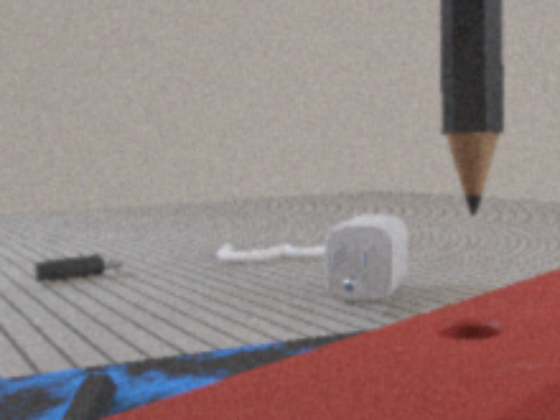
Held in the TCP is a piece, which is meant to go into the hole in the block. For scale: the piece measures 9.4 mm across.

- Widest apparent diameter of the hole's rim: 65 px
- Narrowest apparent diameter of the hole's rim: 18 px
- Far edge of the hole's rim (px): (469, 319)
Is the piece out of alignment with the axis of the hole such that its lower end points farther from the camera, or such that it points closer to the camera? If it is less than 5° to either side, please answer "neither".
neither
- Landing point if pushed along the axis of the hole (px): (474, 344)
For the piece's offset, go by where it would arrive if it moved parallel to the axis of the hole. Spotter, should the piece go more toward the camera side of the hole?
No
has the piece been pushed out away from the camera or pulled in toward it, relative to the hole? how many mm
pulled in toward the camera, 8.6 mm
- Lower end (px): (473, 214)
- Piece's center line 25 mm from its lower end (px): (471, 47)
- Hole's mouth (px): (469, 328)
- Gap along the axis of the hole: 19.6 mm
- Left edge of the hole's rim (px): (437, 328)
